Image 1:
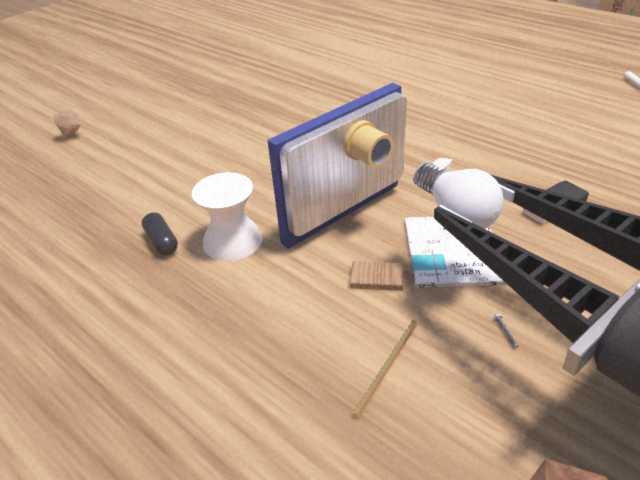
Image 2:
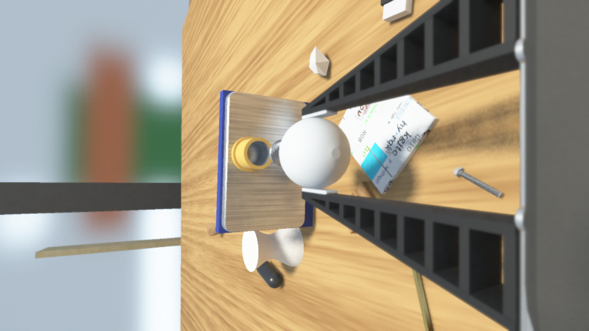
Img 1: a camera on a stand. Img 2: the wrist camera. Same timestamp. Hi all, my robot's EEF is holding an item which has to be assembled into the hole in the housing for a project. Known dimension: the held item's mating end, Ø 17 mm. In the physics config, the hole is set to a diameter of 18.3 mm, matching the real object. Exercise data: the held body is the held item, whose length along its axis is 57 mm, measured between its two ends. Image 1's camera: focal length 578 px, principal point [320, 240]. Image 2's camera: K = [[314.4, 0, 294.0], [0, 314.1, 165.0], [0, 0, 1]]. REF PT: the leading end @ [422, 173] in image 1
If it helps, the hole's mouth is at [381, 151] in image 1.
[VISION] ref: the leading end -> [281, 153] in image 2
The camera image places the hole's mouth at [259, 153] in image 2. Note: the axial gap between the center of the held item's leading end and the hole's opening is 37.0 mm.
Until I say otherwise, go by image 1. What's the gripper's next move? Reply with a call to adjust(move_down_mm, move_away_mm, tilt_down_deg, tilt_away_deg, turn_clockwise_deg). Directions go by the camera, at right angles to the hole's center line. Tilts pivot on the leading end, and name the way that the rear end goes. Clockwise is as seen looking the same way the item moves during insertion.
adjust(-0.2, 1.2, -2, 2, 0)
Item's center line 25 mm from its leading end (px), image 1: [452, 190]
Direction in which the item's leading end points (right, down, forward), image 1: [-0.62, -0.48, 0.62]
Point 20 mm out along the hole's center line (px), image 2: [270, 152]
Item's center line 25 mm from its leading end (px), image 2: [301, 153]
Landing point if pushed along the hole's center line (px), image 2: [258, 154]
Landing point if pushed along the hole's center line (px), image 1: [379, 151]
